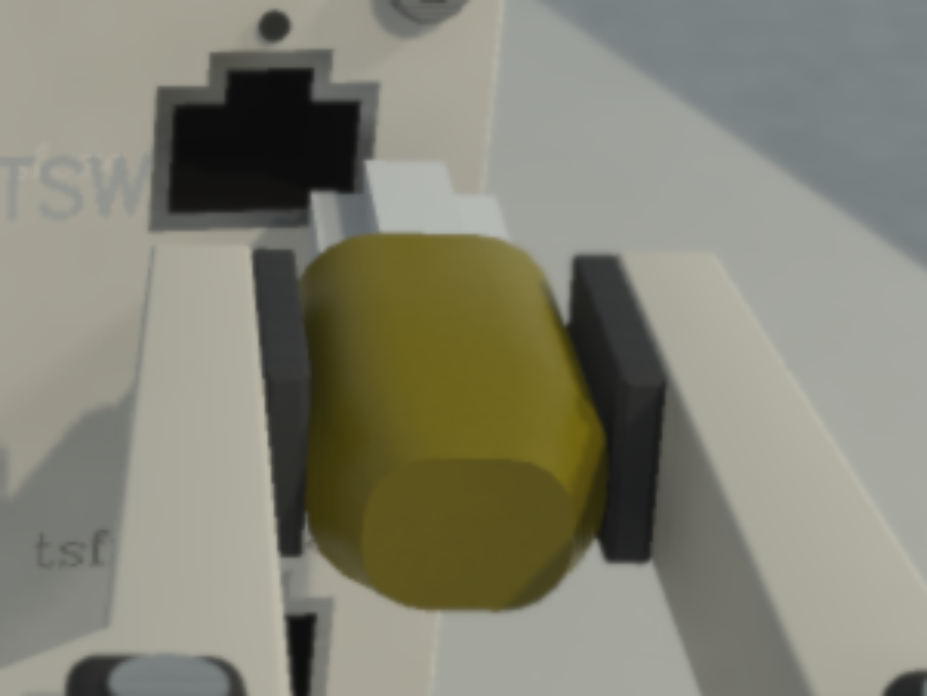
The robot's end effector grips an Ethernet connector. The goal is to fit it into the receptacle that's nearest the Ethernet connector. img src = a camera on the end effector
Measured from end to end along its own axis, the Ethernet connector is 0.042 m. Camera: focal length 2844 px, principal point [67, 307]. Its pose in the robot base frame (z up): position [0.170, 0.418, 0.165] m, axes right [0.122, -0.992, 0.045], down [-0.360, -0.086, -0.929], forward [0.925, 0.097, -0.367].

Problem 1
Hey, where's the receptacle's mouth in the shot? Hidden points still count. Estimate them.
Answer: [264, 156]

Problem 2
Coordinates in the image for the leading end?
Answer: [399, 241]

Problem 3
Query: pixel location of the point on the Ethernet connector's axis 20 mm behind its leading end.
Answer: [428, 363]

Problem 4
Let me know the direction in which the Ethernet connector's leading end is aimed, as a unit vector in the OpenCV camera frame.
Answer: [0.03, -0.37, 0.93]

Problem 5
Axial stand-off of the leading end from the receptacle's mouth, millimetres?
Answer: 4 mm

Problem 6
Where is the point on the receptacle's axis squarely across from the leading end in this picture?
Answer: [281, 176]

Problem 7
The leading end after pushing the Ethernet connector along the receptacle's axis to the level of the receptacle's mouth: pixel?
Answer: [380, 221]

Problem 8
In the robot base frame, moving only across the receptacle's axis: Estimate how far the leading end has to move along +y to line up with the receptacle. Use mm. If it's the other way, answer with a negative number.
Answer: 8

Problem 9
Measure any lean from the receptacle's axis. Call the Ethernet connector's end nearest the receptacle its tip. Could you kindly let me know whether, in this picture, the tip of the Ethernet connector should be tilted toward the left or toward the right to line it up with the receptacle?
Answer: The tip should be tilted toward the left.

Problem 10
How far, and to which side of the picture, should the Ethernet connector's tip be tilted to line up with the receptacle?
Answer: 14° to the left

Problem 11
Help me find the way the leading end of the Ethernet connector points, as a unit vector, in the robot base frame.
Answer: [1.00, 0.09, 0.00]

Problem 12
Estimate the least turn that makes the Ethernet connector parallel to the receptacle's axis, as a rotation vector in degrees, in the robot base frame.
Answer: [0, 0, 14]

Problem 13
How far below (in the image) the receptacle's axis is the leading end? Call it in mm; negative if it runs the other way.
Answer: 5

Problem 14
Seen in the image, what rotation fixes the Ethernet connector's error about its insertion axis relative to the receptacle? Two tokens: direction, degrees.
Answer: clockwise 2

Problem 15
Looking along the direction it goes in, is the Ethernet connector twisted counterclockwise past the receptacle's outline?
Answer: Yes.
